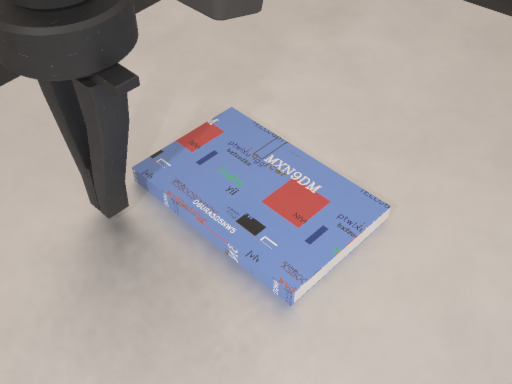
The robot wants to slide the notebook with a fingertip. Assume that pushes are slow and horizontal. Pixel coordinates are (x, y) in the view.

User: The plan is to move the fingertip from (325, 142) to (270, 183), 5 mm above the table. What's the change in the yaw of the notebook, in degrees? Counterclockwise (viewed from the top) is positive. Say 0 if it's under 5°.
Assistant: 0
